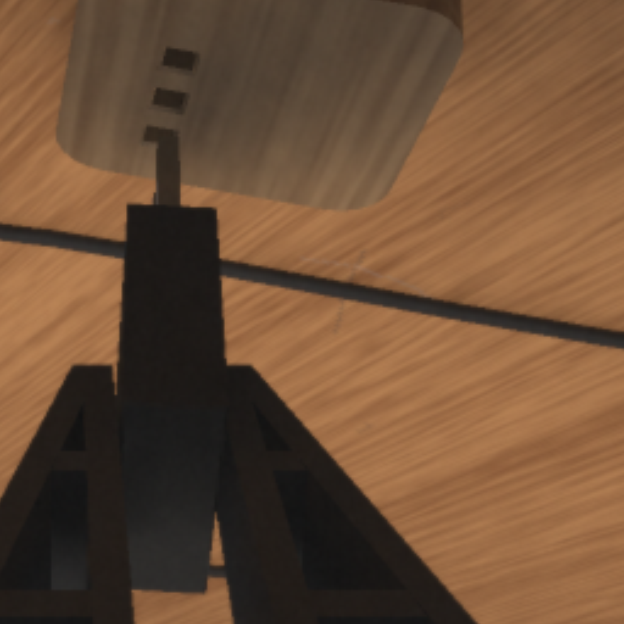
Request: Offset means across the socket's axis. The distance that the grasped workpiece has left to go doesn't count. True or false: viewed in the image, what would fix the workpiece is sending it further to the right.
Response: False

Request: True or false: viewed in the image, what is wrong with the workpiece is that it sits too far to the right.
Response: True

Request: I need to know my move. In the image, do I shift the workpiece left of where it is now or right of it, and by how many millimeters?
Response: Left of it, 0.8 mm

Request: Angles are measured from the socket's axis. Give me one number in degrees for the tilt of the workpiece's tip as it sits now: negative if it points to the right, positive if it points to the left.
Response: +5°

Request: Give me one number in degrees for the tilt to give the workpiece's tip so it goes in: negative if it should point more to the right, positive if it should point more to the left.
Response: -5°

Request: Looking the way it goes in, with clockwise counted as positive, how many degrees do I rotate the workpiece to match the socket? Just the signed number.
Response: +6

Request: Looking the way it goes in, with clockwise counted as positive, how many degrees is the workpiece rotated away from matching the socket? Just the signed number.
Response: -6

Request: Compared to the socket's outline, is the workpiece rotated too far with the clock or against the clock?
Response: against

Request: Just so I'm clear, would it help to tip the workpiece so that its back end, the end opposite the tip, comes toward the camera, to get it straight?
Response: No

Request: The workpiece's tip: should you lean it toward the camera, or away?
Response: toward

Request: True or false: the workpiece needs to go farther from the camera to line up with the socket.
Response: True

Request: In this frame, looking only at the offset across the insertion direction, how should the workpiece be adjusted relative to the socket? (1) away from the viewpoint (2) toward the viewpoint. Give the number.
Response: 1
